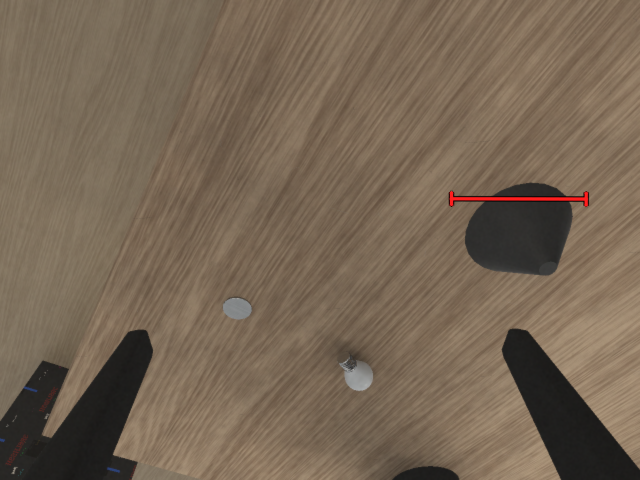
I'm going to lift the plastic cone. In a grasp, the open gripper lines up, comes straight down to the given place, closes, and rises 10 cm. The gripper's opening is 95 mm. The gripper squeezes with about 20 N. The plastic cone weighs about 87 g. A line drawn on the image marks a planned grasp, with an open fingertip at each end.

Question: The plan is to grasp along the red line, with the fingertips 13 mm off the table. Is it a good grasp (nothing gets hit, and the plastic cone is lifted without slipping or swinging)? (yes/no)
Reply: no
